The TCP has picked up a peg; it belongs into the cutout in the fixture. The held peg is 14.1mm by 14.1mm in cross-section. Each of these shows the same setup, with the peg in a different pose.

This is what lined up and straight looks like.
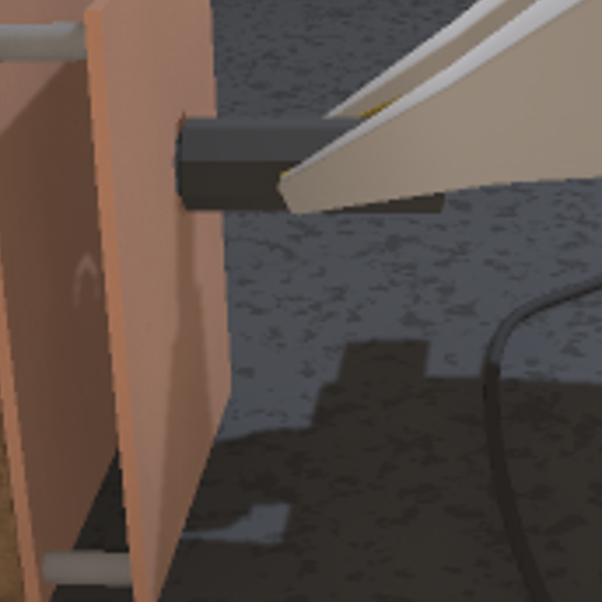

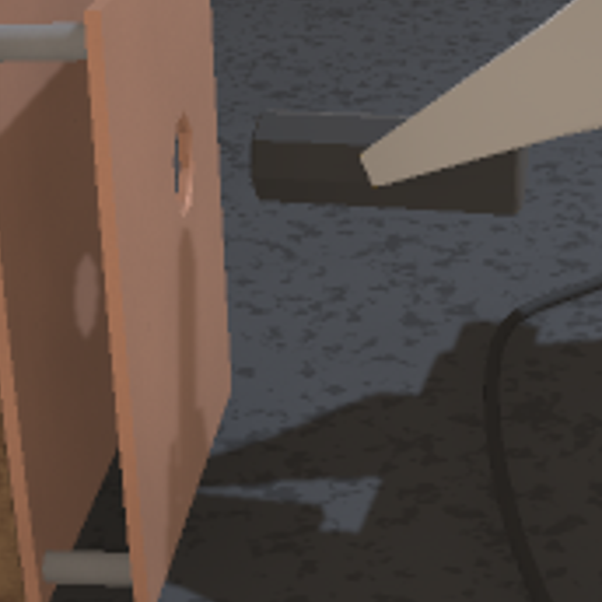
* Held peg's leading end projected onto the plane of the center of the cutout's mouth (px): (185, 155)
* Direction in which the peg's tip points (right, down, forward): [-0.97, -0.08, 0.23]

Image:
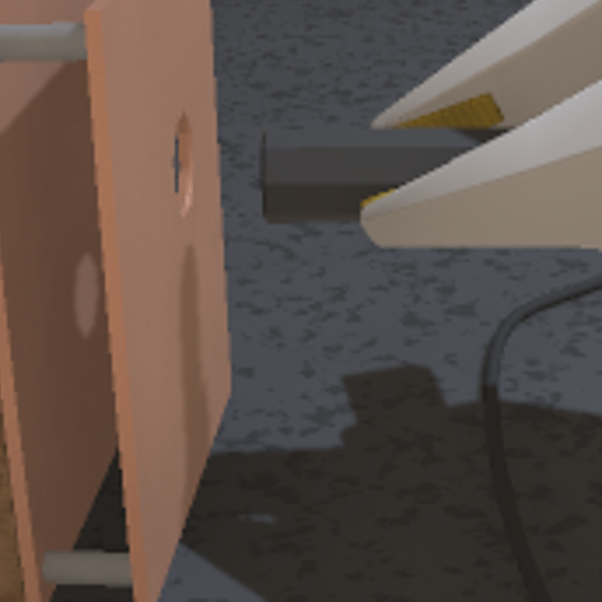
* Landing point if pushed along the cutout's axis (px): (186, 176)
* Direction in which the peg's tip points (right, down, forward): [-1.00, 0.01, -0.01]

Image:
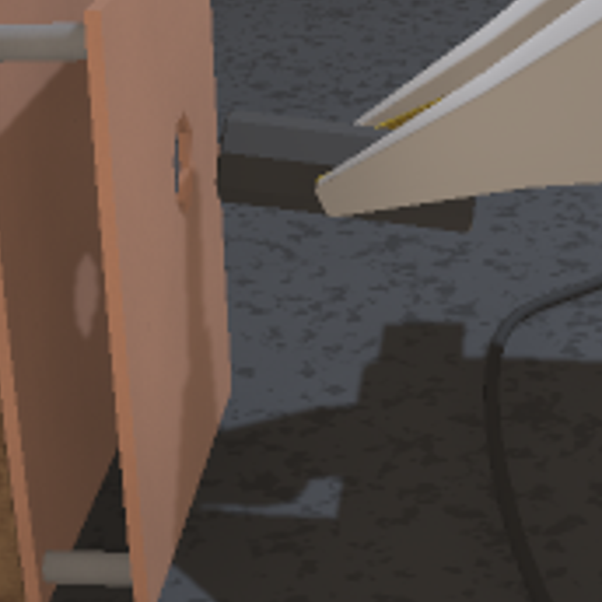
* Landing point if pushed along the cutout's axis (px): (191, 155)
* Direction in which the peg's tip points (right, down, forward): [-0.99, -0.13, 0.05]

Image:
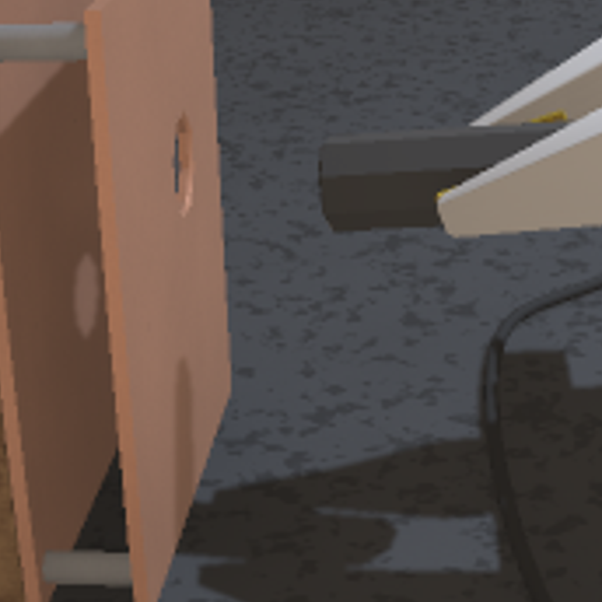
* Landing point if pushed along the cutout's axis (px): (179, 183)
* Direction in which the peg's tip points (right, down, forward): [-0.97, 0.03, 0.23]

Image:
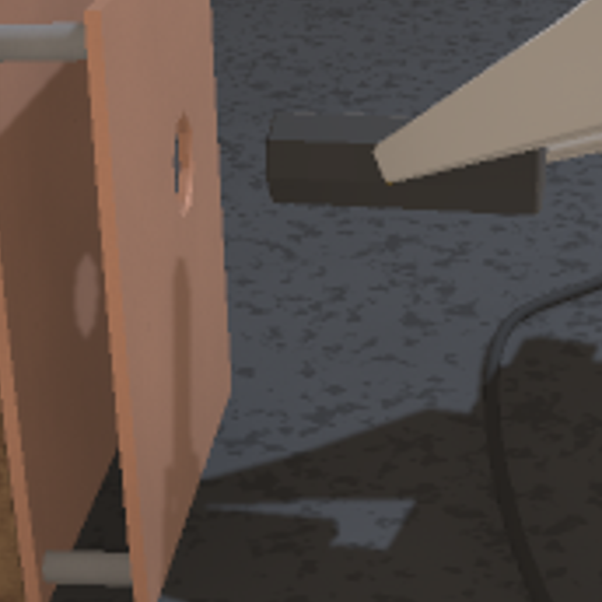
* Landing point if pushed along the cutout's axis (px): (179, 157)
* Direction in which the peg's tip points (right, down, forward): [-0.98, -0.07, 0.21]

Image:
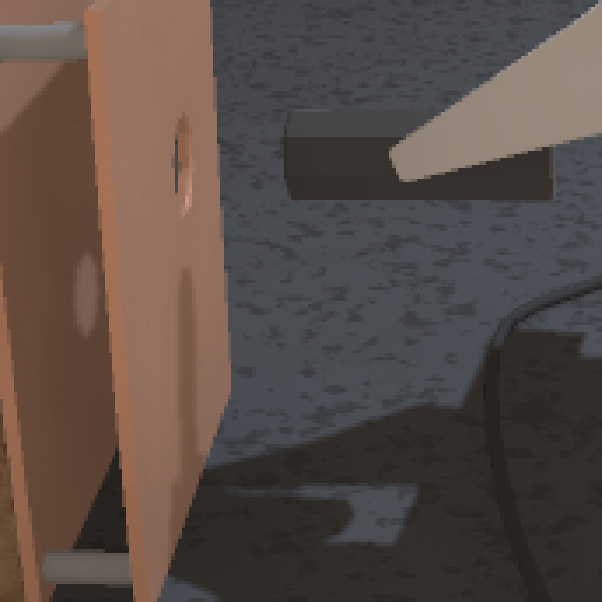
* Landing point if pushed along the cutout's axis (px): (183, 153)
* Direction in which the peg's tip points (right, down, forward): [-0.98, -0.03, 0.18]

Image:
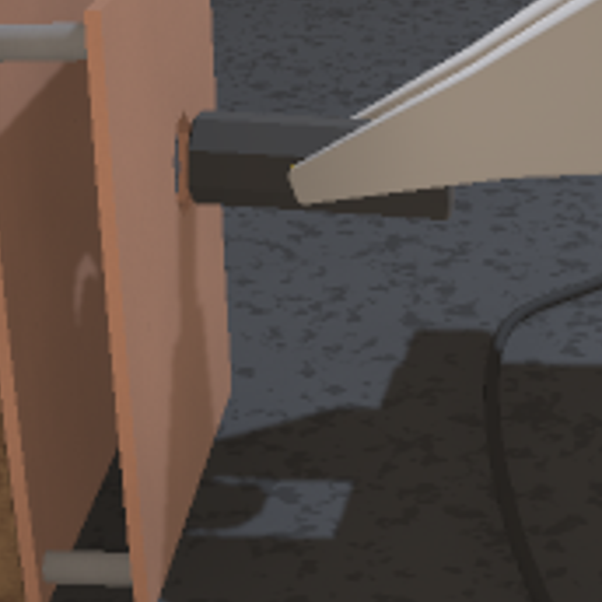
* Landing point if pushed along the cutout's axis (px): (186, 156)
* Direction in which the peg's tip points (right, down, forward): [-0.99, -0.08, 0.12]
